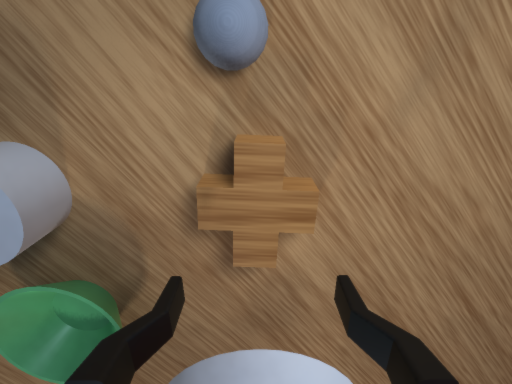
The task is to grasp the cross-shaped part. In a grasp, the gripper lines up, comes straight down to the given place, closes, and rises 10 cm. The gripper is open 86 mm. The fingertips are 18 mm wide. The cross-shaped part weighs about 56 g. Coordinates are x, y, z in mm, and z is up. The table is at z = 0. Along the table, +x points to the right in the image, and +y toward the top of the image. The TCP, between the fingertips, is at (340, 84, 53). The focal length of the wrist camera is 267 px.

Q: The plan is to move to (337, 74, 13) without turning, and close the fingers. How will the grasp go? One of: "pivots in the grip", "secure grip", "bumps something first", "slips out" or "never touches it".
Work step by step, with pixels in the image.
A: Open fingertips: (194, 261) and (314, 261)
Their height above the table: 13 mm
Way in: clear.
The fingers overlap it by 12 mm from their tips.
Width at the pads: 28 mm
Once gripped, the pads press on it head-on.
Weight: about 56 g
Center of mass: (257, 202), 41 mm horizontally from the middle of where it's gripped
The pads can hold that.
Answer: secure grip
